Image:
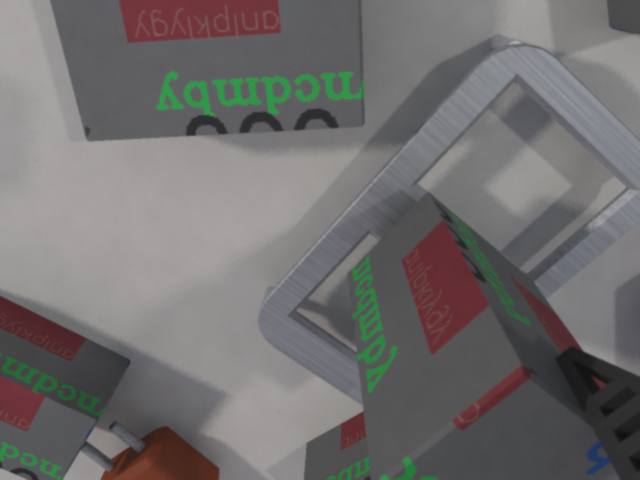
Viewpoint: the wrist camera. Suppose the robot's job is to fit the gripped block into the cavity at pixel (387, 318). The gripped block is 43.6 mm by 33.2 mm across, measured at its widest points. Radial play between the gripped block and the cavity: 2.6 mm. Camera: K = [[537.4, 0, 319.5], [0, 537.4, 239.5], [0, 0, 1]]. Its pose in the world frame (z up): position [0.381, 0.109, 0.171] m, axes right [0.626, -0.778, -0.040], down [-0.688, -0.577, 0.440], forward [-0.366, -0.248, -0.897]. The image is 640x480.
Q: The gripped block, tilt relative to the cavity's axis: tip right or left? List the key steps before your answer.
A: Tip at (439, 275)
50 mm back along its center line: (489, 392)
If it were straight, that would be at (477, 393)
The difference has a component of 12.2 px right
At about 4.84 px/mm, that's 12.2 / 4.84 = 2.5 mm
Its rear end leans asin(2.5 / 50) = 3° that way, so its tip points left
=> Left
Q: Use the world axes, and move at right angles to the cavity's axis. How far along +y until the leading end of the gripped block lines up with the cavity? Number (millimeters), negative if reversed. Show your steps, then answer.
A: Move right ≈ -18.7 mm, along [0.80, -0.60, 0.00]
Move to the far side ≈ 18.7 mm, along [-0.60, -0.80, 0.00]
y: -18.7 × -0.6 + 18.7 × -0.8 = -3.7 mm
=> -3.7
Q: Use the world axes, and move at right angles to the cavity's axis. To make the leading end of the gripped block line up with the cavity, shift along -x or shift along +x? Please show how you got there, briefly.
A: Move right ≈ -18.7 mm, along [0.80, -0.60, 0.00]
Move to the far side ≈ 18.7 mm, along [-0.60, -0.80, 0.00]
x: -18.7 × 0.8 + 18.7 × -0.6 = -26.2 mm
=> -x
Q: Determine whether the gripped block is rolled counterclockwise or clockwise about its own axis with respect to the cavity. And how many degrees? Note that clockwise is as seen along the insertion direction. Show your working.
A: Across its tip, its midline runs from (402, 310) to (479, 238)
Matched to the cavity, that would run from (403, 310) to (478, 237)
So it's rolled about 1° clockwise
=> 1 deg clockwise
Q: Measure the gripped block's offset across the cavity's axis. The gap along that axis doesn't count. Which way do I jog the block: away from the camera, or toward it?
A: away
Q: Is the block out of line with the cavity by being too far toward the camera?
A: Yes
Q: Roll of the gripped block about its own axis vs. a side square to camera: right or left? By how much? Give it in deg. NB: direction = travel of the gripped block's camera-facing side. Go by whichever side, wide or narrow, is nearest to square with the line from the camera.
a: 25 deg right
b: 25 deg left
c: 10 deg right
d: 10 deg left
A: b
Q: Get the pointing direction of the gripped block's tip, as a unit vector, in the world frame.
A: [-0.03, 0.04, -1.00]
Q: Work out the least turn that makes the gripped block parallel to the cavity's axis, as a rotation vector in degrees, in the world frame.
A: [-2, -2, 0]
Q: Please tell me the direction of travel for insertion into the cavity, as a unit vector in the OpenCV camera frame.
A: [0.04, -0.44, 0.90]
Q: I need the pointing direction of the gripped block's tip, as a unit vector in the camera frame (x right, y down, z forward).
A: [-0.01, -0.44, 0.90]
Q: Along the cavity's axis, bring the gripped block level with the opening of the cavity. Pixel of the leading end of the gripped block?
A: (434, 258)
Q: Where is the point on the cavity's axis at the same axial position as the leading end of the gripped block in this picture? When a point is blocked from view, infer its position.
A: (389, 337)
